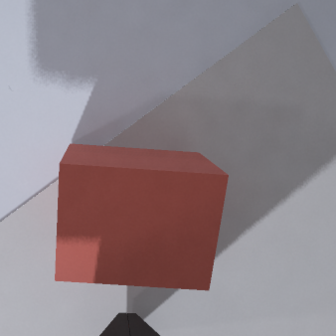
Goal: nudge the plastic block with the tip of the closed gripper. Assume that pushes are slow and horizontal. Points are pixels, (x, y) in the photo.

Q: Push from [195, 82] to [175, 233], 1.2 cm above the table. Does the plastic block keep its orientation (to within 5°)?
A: No

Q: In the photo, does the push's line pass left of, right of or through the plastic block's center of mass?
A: Right of it

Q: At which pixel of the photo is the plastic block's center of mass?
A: [133, 210]

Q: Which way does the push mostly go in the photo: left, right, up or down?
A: down
